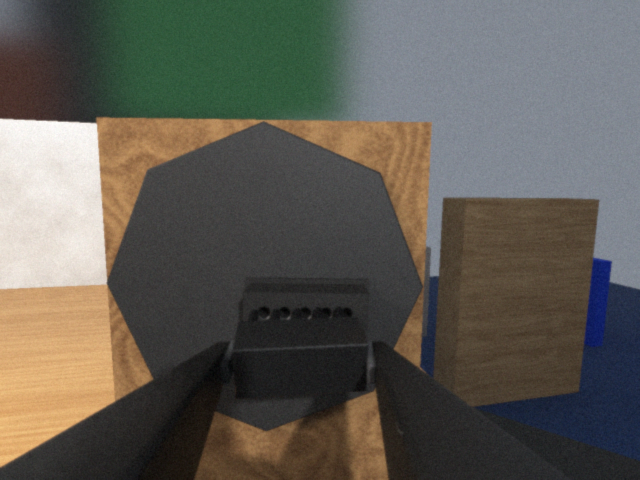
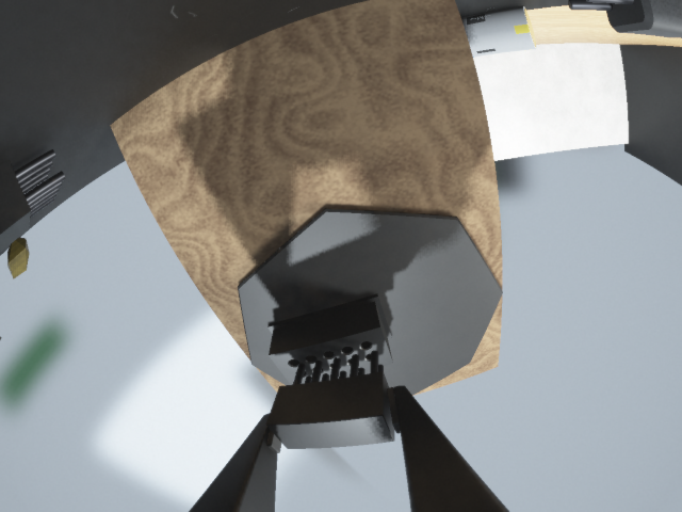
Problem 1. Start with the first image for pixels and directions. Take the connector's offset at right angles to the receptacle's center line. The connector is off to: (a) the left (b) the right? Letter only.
a
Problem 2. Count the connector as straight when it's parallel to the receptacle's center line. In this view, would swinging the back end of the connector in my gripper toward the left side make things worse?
No
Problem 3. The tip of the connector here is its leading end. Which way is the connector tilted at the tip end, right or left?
Left
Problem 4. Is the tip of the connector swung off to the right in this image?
No.
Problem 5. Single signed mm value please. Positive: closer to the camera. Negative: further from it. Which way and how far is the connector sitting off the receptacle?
1.2
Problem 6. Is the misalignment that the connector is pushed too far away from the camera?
No
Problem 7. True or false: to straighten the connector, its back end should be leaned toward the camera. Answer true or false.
true
